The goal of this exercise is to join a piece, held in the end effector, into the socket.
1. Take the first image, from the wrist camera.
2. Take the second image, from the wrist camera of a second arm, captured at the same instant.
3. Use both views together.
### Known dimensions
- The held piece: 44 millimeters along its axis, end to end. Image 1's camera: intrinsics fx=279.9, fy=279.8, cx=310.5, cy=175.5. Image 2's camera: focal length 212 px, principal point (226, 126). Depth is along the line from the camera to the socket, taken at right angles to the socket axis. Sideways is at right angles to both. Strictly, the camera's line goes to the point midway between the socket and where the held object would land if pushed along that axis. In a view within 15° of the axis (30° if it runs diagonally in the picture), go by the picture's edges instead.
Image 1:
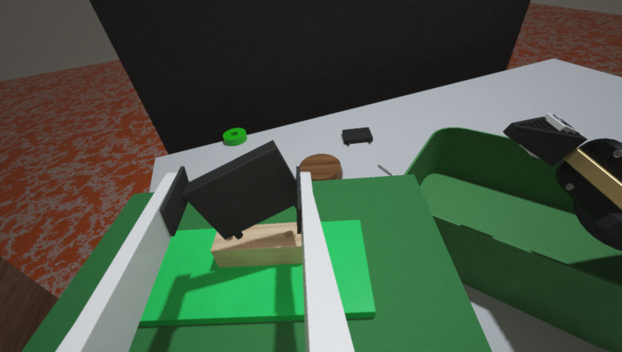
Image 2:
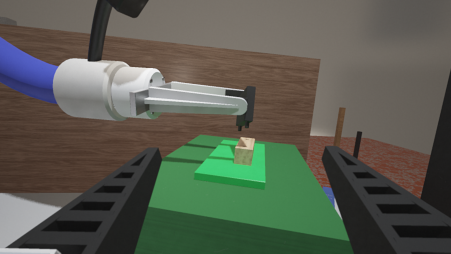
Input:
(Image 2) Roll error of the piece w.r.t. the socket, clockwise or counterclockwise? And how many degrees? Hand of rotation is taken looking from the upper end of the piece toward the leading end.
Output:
16° counterclockwise
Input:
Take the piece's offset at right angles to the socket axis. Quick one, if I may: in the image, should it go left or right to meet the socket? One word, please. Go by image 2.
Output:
right
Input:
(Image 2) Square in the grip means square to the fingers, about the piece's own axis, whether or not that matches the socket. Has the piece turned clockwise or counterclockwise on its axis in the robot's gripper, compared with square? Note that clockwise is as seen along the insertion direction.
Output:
Counterclockwise
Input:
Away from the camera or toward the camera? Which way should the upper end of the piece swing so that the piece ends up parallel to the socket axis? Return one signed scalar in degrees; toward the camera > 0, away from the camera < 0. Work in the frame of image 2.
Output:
16
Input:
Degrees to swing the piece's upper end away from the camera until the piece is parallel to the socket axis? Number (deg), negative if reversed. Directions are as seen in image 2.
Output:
-16
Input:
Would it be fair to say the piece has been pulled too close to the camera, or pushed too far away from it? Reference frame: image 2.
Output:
pulled
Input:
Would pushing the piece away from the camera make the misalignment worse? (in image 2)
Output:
No
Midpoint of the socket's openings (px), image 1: (258, 235)
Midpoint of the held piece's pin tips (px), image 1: (269, 222)
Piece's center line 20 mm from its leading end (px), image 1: (252, 199)
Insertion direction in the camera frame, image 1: [0.09, 0.77, 0.64]
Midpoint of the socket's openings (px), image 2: (246, 142)
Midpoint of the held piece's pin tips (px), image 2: (242, 129)
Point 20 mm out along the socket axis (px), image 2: (247, 126)
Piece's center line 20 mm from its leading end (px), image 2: (244, 112)
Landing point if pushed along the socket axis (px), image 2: (241, 144)
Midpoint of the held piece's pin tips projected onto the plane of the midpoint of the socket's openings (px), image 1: (275, 240)
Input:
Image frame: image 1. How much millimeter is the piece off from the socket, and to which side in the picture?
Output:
8.7 mm to the right
